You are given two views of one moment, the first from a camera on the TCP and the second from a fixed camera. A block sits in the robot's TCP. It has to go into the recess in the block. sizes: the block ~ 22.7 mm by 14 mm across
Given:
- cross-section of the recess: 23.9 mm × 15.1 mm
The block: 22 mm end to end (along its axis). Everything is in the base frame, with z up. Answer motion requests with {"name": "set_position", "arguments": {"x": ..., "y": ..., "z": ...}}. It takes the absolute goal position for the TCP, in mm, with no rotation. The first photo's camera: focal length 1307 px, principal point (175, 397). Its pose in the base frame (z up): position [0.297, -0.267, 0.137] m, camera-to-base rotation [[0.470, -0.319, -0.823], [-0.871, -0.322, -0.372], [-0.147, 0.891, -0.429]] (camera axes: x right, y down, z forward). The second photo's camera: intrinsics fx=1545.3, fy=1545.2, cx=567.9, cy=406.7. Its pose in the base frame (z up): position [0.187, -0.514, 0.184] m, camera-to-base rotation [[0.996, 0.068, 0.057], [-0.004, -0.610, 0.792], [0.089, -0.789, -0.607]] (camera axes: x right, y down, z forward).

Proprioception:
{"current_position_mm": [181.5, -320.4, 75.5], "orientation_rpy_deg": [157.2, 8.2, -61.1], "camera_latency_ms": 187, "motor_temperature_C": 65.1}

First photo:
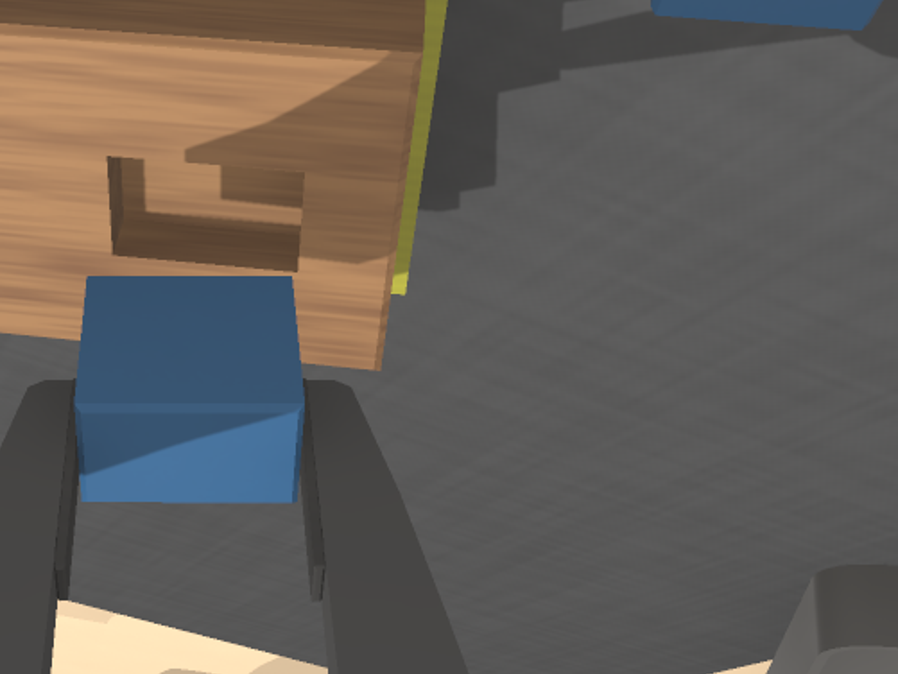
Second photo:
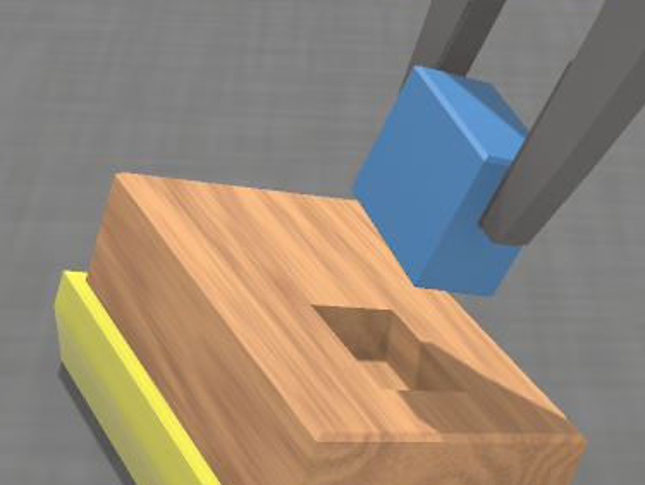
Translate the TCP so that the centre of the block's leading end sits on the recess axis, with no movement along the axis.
{"name": "set_position", "arguments": {"x": 182.5, "y": -318.7, "z": 74.9}}
